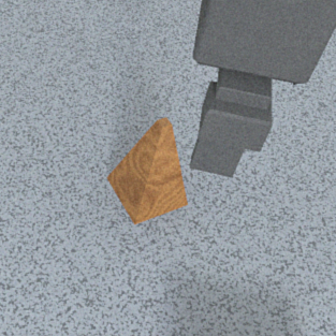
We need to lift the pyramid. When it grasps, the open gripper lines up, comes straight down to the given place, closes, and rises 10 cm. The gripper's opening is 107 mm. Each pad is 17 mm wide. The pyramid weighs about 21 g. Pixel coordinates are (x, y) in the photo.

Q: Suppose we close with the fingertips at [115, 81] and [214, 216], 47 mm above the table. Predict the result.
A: It's held firmly, and lifts cleanly.
